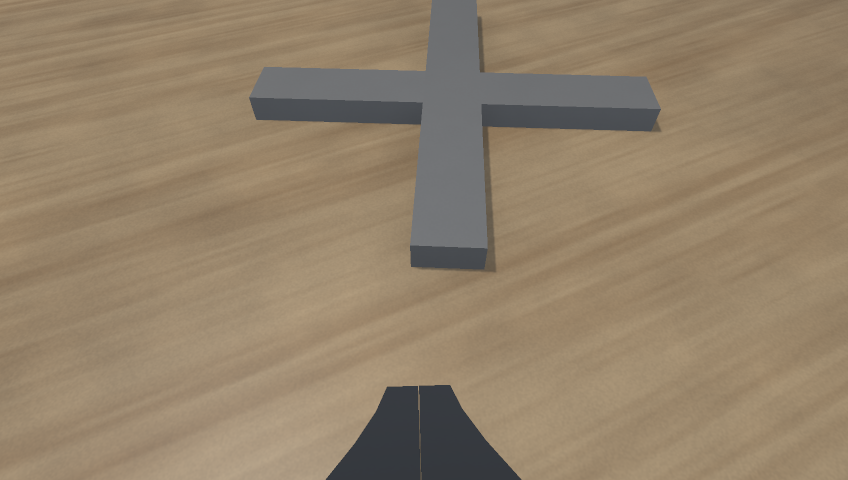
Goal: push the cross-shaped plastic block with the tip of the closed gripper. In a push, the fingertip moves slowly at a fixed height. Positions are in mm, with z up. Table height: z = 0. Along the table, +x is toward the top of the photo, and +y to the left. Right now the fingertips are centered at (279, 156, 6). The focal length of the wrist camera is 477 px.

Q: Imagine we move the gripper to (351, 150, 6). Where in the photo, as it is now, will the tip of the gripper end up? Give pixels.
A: (440, 192)

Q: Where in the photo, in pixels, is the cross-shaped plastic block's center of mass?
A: (451, 98)

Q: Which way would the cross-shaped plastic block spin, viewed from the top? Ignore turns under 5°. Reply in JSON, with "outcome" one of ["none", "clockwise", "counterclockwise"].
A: {"outcome": "none"}
